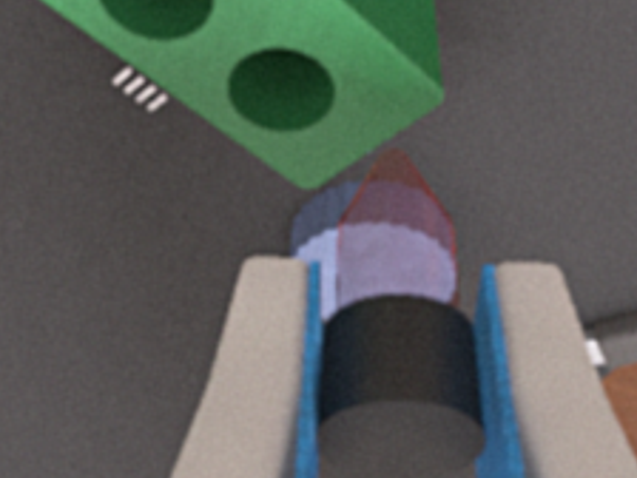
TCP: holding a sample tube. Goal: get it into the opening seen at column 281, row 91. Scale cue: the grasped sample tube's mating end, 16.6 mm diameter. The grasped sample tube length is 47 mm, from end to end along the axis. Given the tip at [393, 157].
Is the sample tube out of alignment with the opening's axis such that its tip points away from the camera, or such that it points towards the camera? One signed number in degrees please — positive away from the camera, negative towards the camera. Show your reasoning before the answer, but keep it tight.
If it were straight, the sample tube would be seen about 43° from end-on
It's seen about 46° from end-on
Its tail end leans 46 - 43 = 3° away from the camera, so its tip points towards the camera
Final answer: -3
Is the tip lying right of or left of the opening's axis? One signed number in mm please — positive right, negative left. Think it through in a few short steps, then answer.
Tip at [393, 157], opening at [281, 91]
Gap along the axis ≈ 8.7 mm
Pushed straight in, it lands at [392, 121]
Its miss has a component of 112.1 px right
Scale that way ≈ 6.12 px/mm
Offset = 112.1 / 6.12 = 18.3 mm
Final answer: 18.3
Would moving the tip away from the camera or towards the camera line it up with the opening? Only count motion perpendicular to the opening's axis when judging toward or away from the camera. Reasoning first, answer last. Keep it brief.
Tip at [393, 157], opening at [281, 91]
Gap along the axis ≈ 8.7 mm
Pushed straight in, it lands at [392, 121]
Its miss has a component of 24.9 px away from the camera
Scale that way ≈ 4.69 px/mm
Offset = 24.9 / 4.69 = 5.3 mm
Final answer: towards
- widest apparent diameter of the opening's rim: 109 px
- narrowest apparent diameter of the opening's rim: 84 px
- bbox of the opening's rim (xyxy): [226, 47, 335, 132]
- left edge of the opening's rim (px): [226, 89]
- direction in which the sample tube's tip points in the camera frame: [0.04, -0.68, 0.73]
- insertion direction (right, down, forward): [0.04, -0.66, 0.75]
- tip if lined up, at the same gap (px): [276, 127]
